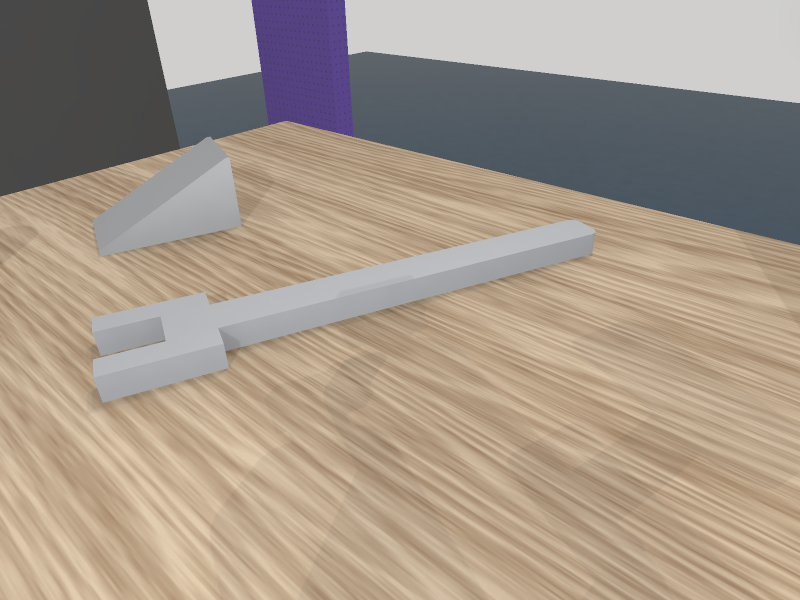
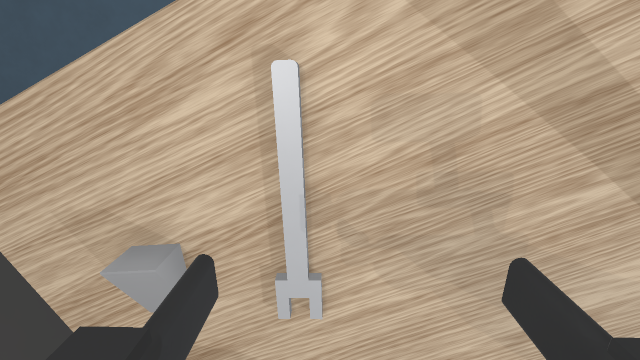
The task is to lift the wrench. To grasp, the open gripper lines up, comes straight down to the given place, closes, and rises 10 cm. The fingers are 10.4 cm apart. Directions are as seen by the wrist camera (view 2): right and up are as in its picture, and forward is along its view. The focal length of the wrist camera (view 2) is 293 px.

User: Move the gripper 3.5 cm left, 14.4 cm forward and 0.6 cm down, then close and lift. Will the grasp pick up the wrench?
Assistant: Yes

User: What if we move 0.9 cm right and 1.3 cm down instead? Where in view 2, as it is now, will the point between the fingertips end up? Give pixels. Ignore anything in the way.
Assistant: [383, 311]

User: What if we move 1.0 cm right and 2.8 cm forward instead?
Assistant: [372, 257]
